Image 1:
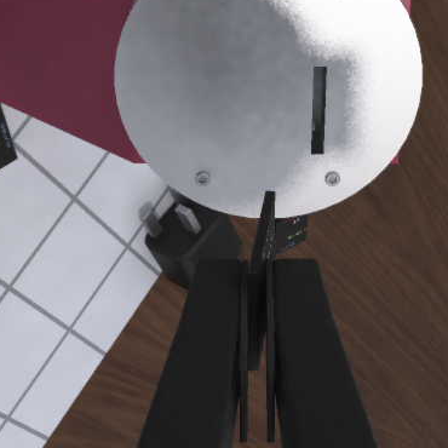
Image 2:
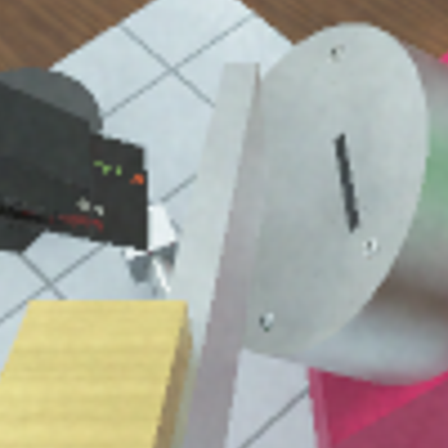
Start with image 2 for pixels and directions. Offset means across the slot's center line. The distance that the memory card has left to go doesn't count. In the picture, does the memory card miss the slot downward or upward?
It misses downward in the picture.
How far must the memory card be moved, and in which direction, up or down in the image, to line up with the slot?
17.4 mm up
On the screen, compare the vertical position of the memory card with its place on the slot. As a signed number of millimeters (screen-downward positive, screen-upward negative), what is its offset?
+17.4 mm
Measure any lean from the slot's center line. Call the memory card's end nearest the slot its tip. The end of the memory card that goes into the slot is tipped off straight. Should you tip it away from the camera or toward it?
away
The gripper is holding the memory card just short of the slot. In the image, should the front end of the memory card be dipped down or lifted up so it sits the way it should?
down
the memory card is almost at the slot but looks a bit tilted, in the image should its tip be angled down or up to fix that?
its tip should be angled down.
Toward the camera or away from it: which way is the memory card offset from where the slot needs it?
Away
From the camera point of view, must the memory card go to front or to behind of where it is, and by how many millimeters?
To front, 2.2 mm
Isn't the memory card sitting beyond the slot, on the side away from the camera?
Yes
